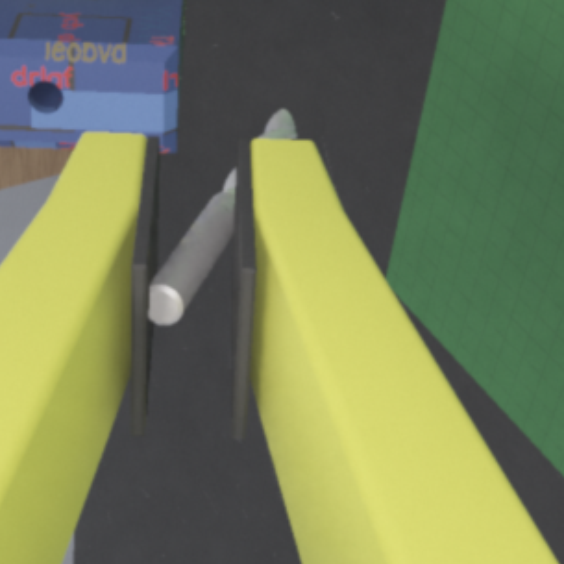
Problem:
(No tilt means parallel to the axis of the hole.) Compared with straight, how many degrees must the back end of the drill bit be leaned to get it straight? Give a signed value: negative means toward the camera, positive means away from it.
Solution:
+4°
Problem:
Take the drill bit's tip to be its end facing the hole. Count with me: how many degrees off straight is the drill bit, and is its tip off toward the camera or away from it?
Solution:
4 degrees, away from the camera.
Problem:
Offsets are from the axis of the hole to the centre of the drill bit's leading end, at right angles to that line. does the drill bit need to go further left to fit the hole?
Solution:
yes
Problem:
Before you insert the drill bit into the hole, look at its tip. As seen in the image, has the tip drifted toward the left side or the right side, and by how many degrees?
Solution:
The right side, 15 degrees
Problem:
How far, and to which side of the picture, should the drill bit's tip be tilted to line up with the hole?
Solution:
15° to the left
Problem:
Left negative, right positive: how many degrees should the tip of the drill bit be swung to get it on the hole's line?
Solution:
-15°
